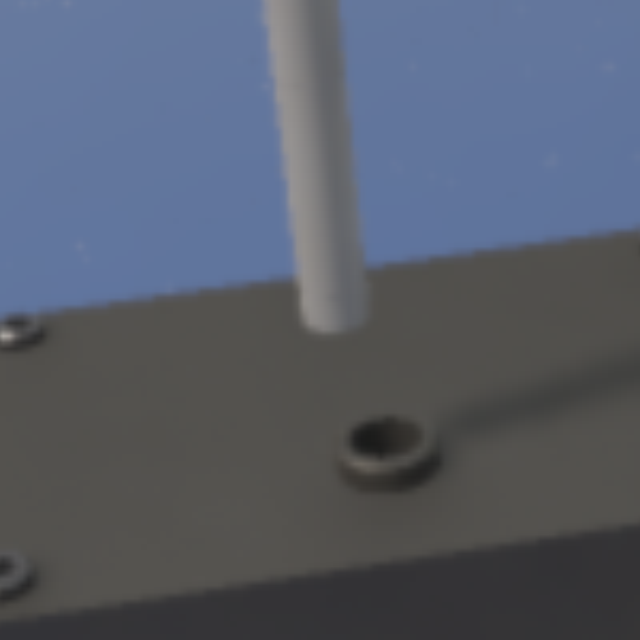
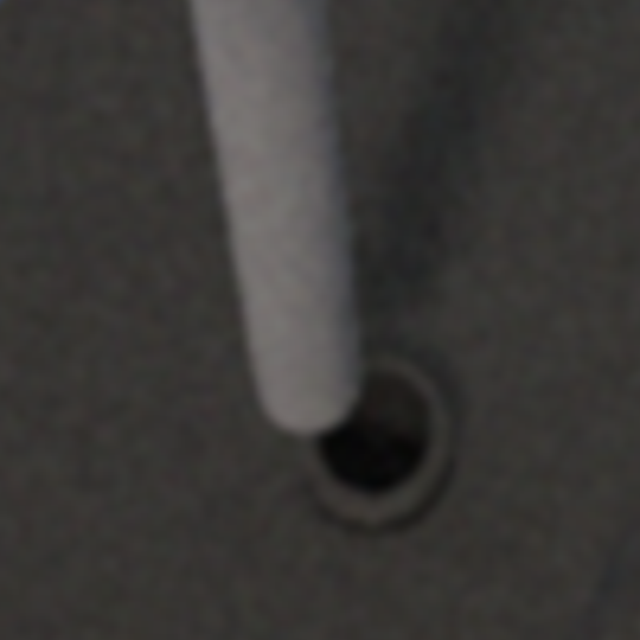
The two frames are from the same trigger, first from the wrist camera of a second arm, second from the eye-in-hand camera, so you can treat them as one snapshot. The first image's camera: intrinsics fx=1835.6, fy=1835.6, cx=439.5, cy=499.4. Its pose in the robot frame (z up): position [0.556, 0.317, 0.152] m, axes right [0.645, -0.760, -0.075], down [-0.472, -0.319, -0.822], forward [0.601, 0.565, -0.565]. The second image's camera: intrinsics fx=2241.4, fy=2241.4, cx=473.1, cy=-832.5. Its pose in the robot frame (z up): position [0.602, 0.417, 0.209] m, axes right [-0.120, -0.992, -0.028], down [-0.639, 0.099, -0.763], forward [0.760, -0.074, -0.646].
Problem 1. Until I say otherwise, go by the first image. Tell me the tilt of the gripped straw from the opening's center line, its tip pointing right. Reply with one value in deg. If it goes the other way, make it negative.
-1
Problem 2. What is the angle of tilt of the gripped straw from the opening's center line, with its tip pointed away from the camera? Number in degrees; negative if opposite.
1
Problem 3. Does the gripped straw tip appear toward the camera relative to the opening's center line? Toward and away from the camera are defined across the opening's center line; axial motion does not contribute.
no
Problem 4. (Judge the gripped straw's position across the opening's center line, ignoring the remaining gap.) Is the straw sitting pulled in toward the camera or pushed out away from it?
Pushed out away from the camera, 1.3 mm.
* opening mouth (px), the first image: (385, 437)
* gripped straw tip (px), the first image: (336, 315)
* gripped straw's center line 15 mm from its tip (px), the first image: (319, 162)
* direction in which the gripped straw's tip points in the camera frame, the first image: [0.06, 0.81, 0.58]
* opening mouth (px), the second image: (374, 430)
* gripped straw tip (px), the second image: (309, 375)
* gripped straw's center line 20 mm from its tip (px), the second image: (288, 217)
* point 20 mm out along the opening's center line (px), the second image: (354, 288)
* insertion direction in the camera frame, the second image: [0.03, 0.76, 0.65]
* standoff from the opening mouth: 12.8 mm
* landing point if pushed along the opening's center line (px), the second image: (324, 462)
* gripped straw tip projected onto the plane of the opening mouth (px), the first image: (350, 434)
